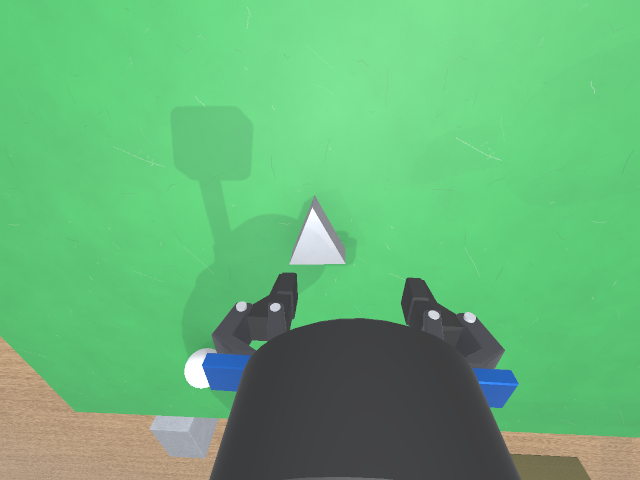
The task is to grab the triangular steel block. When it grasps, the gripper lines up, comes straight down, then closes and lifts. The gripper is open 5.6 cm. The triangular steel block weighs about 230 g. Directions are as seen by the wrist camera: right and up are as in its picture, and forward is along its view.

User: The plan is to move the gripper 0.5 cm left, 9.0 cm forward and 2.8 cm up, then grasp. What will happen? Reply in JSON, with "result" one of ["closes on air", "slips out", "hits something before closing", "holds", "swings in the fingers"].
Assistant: {"result": "hits something before closing"}
